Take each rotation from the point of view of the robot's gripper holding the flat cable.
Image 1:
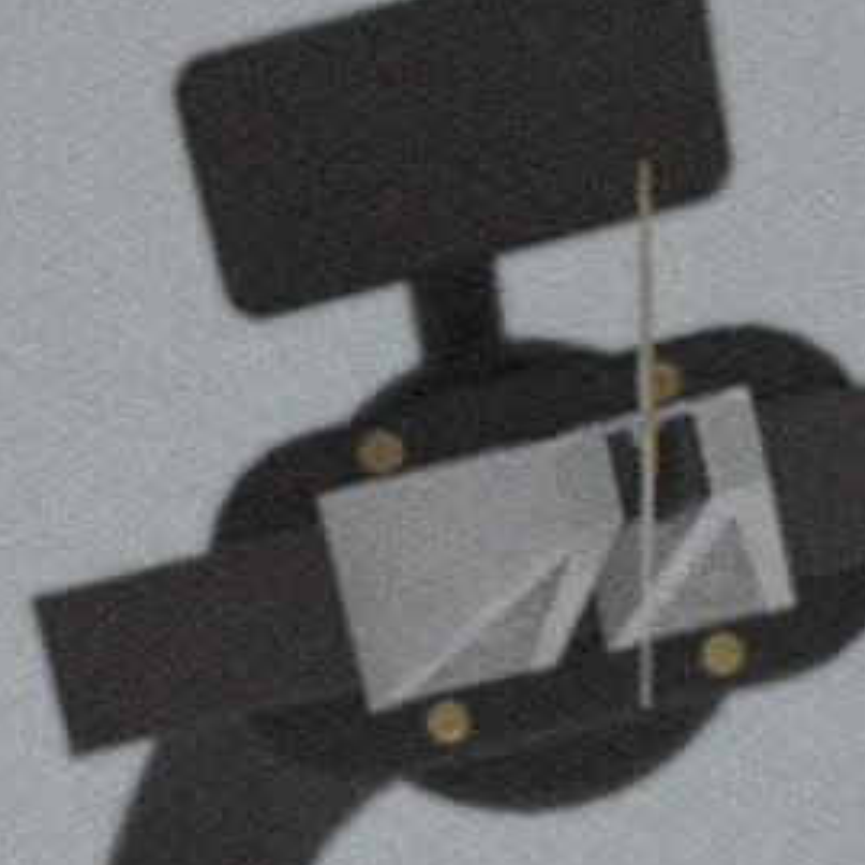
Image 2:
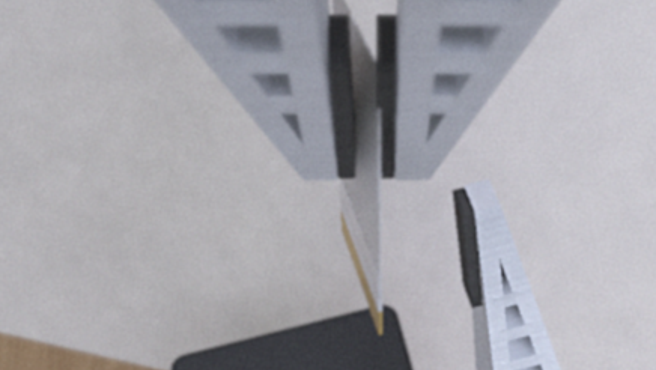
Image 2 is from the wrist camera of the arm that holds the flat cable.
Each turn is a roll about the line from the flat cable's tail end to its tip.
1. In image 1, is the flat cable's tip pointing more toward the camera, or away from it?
toward
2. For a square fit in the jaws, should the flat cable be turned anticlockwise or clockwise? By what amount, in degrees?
clockwise, 14°
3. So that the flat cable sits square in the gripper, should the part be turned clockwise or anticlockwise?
clockwise
